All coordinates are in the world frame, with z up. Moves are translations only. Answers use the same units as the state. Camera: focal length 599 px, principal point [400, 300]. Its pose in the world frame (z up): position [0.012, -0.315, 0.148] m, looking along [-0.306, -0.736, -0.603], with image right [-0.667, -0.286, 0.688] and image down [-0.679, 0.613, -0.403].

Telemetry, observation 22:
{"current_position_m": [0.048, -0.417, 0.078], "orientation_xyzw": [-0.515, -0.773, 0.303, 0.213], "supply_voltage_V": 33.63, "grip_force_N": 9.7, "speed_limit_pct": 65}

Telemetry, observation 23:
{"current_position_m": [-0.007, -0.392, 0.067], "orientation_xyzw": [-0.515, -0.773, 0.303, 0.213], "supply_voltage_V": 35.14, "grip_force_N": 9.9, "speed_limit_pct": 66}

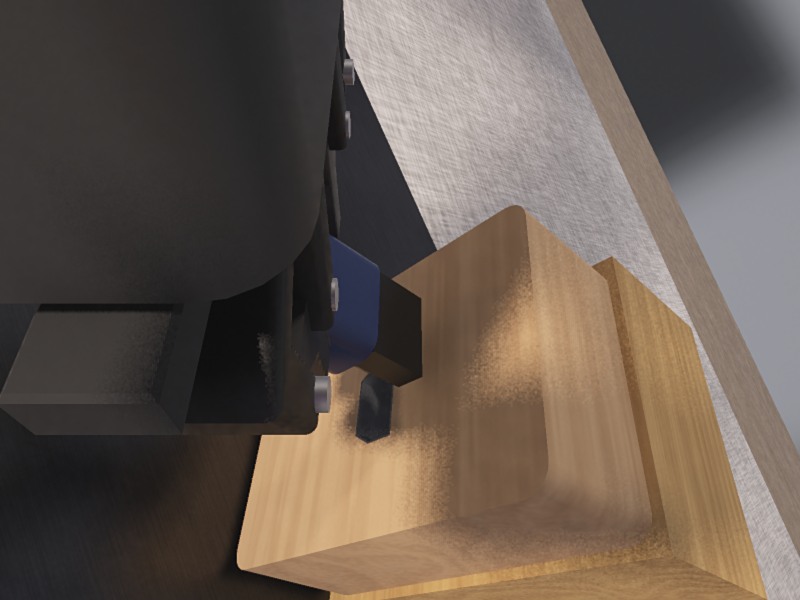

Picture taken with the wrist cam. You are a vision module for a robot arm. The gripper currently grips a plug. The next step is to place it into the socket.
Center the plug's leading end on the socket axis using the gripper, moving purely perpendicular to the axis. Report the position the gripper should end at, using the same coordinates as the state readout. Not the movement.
[-0.009, -0.387, 0.051]

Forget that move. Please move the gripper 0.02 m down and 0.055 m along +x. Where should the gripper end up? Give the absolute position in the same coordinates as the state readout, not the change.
[0.048, -0.392, 0.047]
